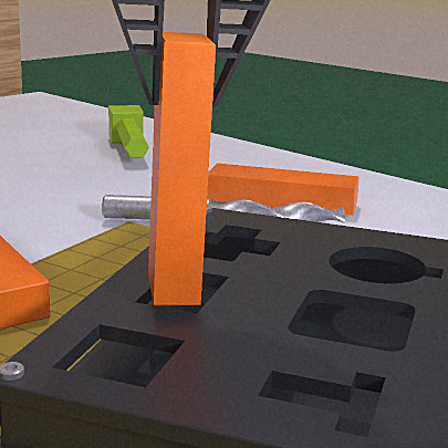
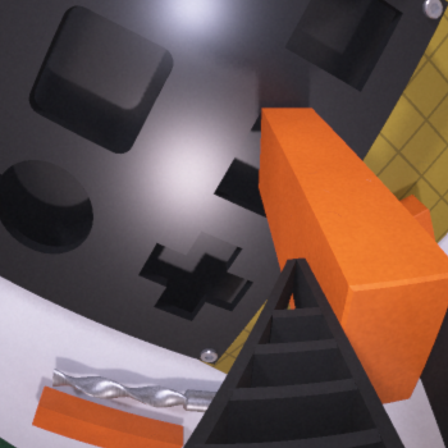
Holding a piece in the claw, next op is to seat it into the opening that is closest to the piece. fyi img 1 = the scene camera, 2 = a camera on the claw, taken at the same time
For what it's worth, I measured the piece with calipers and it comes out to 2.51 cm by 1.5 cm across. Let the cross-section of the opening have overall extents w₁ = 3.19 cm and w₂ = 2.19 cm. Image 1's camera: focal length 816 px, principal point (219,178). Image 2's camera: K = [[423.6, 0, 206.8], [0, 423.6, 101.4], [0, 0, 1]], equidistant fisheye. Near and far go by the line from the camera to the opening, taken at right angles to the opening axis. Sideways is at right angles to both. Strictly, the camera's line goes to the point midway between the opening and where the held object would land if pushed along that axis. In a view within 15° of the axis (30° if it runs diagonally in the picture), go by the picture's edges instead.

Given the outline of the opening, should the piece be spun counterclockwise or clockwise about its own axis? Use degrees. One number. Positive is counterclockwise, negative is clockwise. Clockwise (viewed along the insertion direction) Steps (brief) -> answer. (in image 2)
Across its tip, its midline runs from (261,148) to (307,147)
Matched to the opening, that would run from (264,138) to (303,158)
So it's rolled about 28° counterclockwise
Answer: -28
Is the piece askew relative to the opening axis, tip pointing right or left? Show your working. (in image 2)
Tip at (284,148)
50 mm back along its center line: (327,232)
If it were straight, that would be at (336,232)
The difference has a component of 7.5 px left
At about 5.14 px/mm, that's 7.5 / 5.14 = 1.5 mm
Its tail end leans asin(1.5 / 50) = 2° that way, so its tip points right
Answer: Right
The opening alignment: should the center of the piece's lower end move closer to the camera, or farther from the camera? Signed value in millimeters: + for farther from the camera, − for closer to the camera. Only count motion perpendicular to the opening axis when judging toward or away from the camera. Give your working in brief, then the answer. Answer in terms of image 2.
Image 2: tip at (284,148), opening at (268,166)
Image 1: tip at (173,289), opening at (183,289)
Let g be the gap along the axis, d the offset away from image 2's camera, and s the offset to the right in image 2
s ≈ 7.2 mm
In image 2 it looks -3.0 mm out along the axis: 0.41 g + 0.91 d - 0.06 s = -3.0
In image 1 it looks -0.3 mm out along the axis: 0.91 g + 0.33 d - 0.24 s = -0.3
Solving: g = 3.1 mm, d = -4.2 mm
Answer: 4.2
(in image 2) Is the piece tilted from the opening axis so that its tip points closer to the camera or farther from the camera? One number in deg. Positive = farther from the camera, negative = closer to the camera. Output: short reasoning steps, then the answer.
Tip at (284,148)
50 mm back along its center line: (327,232)
If it were straight, that would be at (336,232)
The difference has a component of 3.7 px closer to the camera
At about 4.05 px/mm, that's 3.7 / 4.05 = 0.9 mm
Its tail end leans asin(0.9 / 50) = 1° that way, so its tip points farther from the camera
Answer: 1
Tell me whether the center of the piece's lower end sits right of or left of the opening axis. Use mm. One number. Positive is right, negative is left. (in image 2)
7.2
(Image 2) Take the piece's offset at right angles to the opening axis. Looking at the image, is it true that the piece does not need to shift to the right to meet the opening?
Yes
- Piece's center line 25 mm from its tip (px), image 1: (176,218)
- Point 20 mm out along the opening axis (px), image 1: (184,233)
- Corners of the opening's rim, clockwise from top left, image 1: (134,302), (171,267), (229,276), (197,313)
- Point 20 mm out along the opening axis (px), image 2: (280,194)
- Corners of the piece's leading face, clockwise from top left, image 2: (263,109), (309,109), (304,184), (260,185)
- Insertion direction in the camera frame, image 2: [-0.03, -0.23, 0.97]
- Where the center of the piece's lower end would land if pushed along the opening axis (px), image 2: (282,145)
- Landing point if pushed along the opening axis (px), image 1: (173,298)
